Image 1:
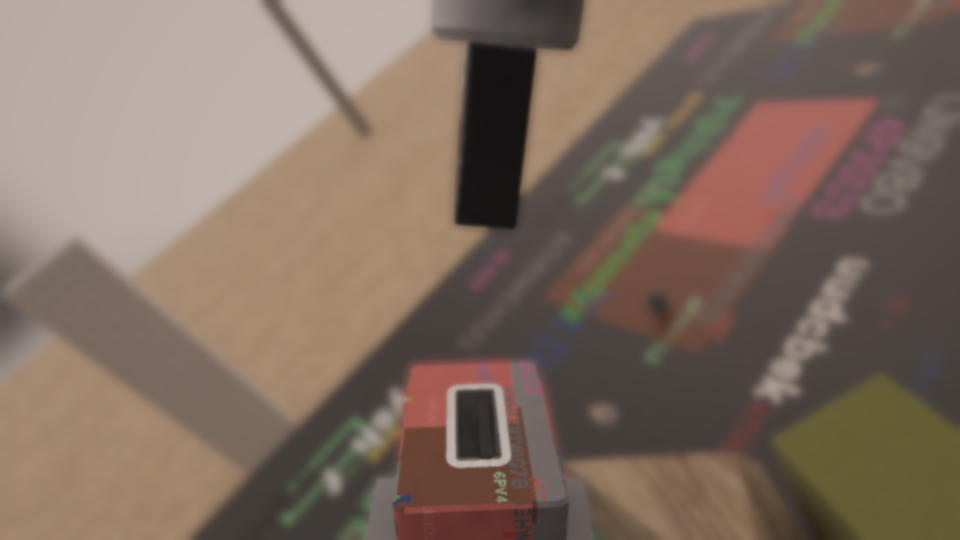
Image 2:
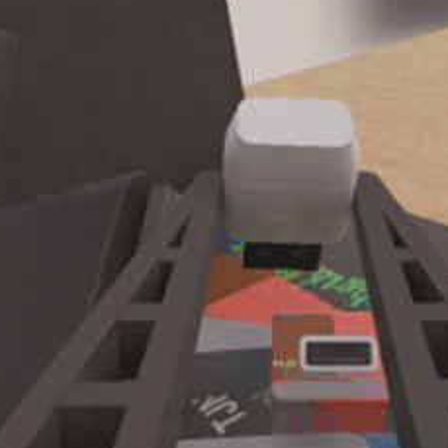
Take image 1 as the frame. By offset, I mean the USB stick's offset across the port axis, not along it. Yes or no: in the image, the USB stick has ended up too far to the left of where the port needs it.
No
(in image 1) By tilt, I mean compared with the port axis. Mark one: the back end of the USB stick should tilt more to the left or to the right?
left
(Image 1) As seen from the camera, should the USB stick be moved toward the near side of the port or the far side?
far
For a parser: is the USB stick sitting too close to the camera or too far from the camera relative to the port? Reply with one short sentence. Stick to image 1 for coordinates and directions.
It is too close to the camera.
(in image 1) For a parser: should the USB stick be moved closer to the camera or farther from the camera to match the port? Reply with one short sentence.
It should be moved farther from the camera.
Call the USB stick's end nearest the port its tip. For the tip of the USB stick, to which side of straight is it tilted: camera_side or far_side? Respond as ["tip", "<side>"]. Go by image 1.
["tip", "camera_side"]
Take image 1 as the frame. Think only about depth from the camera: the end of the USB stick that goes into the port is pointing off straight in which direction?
Toward the camera
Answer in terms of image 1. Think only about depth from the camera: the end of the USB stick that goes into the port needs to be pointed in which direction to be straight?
Away from the camera
